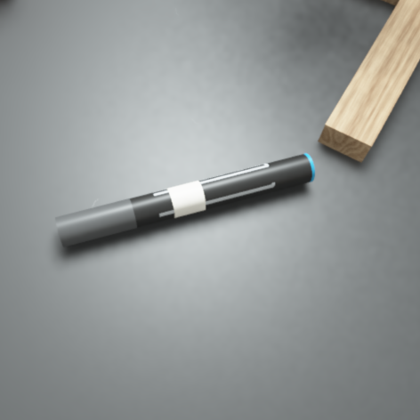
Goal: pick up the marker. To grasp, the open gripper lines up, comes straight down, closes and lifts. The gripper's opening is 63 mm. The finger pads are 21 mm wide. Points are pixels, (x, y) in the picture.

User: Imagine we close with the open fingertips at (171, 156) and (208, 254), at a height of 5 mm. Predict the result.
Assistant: It's held firmly, and lifts cleanly.
